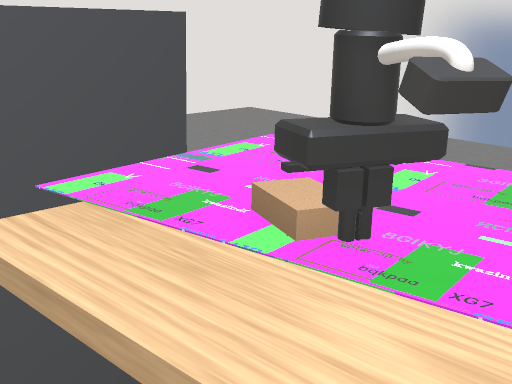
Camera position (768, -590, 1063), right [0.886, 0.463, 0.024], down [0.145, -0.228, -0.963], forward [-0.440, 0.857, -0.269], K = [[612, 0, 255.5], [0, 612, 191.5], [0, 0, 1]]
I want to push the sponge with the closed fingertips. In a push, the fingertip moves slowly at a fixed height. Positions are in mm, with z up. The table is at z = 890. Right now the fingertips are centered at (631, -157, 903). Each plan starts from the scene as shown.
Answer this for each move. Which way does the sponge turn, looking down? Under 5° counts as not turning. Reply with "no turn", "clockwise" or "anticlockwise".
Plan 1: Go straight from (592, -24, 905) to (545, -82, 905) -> anticlockwise
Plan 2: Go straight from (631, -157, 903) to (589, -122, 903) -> no turn
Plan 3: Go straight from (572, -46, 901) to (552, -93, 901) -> anticlockwise
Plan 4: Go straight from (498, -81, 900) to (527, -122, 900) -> anticlockwise
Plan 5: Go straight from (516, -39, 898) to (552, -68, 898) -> clockwise
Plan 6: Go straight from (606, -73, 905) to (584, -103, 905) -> clockwise
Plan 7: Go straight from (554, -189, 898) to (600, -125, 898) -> anticlockwise
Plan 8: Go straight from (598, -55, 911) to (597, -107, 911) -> clockwise
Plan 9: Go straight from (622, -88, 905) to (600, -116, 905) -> clockwise
